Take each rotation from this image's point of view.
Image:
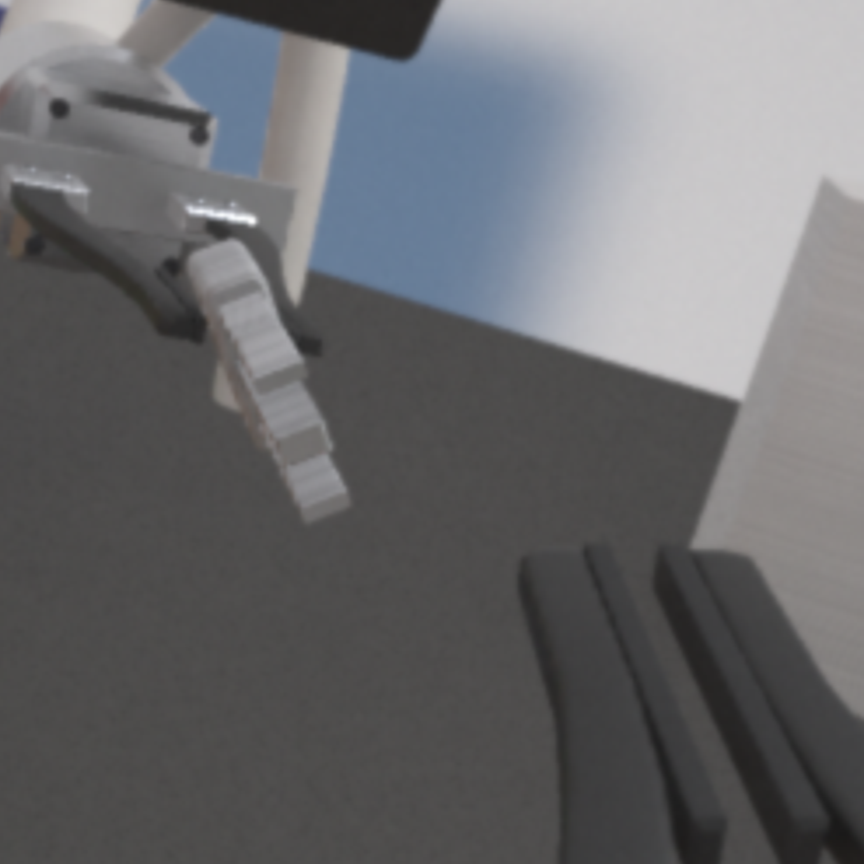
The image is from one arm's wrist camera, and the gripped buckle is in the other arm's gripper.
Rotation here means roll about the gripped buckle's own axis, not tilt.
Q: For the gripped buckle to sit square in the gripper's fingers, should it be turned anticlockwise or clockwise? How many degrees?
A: clockwise, 32°
